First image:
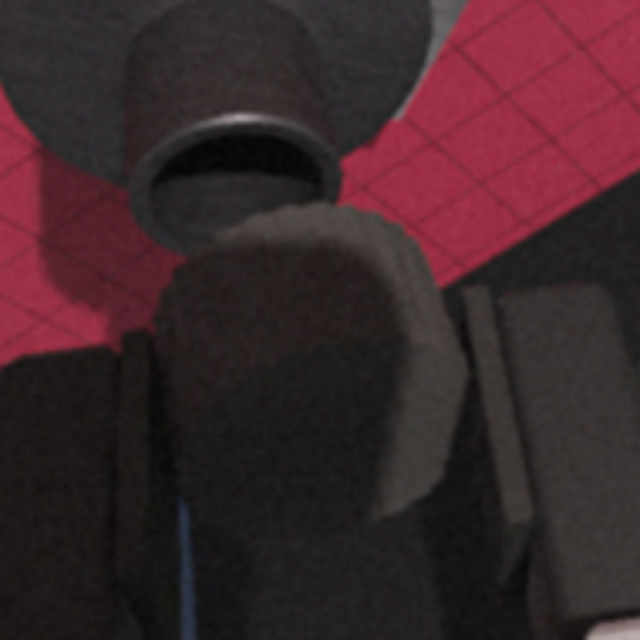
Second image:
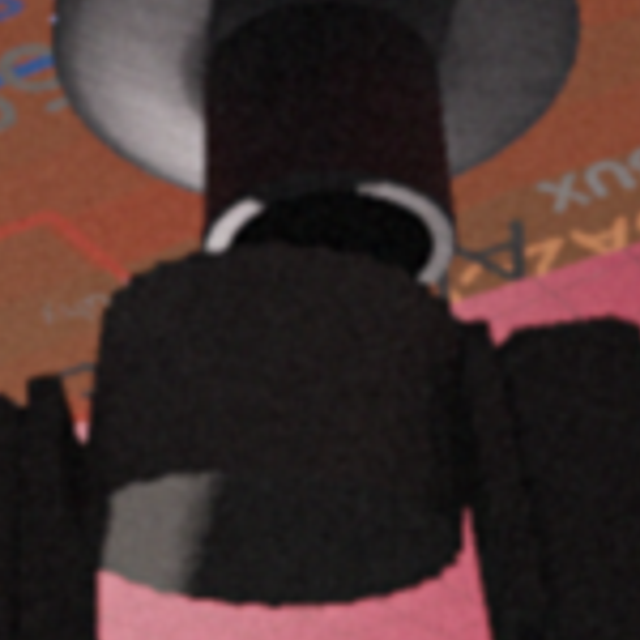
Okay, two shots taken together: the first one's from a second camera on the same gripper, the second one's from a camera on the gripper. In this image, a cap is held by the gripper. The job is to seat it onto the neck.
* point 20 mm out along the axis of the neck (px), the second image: (343, 483)
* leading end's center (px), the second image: (282, 333)
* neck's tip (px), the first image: (238, 194)
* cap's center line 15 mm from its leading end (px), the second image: (270, 533)
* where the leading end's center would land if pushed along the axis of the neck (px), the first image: (282, 224)
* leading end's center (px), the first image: (295, 307)
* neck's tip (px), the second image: (330, 252)
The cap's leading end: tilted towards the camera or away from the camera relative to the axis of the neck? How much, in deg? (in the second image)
towards, 5 deg
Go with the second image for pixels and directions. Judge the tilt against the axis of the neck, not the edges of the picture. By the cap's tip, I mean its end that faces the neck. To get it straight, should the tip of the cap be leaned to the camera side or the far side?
Lean it 5° to the far side.
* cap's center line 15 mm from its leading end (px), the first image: (330, 437)
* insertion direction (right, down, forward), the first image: [-0.20, -0.66, 0.72]
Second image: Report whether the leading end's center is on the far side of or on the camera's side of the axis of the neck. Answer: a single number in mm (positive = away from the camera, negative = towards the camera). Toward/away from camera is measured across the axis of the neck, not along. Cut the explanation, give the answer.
-5.2
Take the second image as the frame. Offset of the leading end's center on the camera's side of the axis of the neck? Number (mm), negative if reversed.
5.2
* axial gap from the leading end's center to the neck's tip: 10.4 mm
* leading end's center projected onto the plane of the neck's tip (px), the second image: (279, 217)
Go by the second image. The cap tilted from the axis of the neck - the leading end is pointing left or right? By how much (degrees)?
right, 5 deg
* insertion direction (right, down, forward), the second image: [-0.08, -0.74, 0.66]
